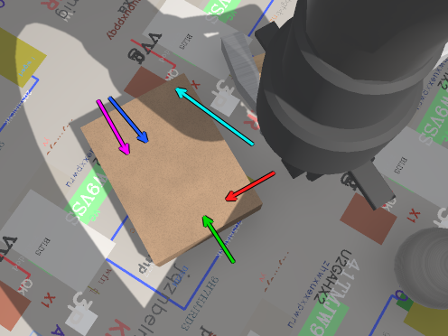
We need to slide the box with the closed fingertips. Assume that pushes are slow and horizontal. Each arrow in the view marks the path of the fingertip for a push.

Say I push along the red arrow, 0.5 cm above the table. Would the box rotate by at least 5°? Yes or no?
Yes
